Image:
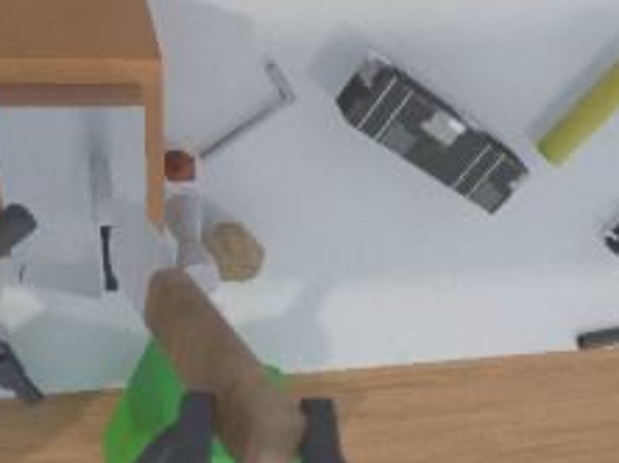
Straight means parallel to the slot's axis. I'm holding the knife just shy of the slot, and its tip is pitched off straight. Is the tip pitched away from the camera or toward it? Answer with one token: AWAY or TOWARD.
AWAY

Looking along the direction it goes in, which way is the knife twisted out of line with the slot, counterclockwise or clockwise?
It's twisted 13.4° clockwise out of line.

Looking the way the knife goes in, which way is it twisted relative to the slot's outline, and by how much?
Clockwise, 13.4°

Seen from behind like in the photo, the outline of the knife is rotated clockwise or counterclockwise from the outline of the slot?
clockwise

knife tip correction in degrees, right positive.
11.6

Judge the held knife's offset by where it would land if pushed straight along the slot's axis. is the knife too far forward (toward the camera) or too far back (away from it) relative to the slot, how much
too far forward, 28.5 mm

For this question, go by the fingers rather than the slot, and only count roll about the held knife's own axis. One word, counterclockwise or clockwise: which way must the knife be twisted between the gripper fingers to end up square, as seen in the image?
counterclockwise

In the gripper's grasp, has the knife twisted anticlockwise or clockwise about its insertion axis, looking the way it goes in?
Clockwise
